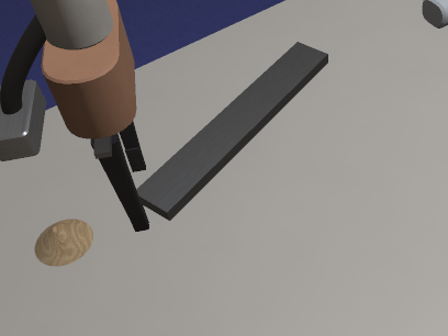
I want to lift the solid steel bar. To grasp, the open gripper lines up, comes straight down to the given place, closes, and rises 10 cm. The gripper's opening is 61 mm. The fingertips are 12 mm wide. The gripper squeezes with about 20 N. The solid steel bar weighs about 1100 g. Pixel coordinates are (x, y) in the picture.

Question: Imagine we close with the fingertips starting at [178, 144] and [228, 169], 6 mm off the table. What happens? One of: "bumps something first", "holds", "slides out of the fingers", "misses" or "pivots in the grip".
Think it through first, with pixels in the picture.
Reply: Way in: clear.
The fingers overlap it by 6 mm from their tips.
Width at the pads: 41 mm
Once gripped, the pads press on it head-on.
Weight: about 1100 g
Center of mass: [241, 120], 59 mm horizontally from the middle of where it's gripped
That's more twist than the pads can resist.
Answer: pivots in the grip
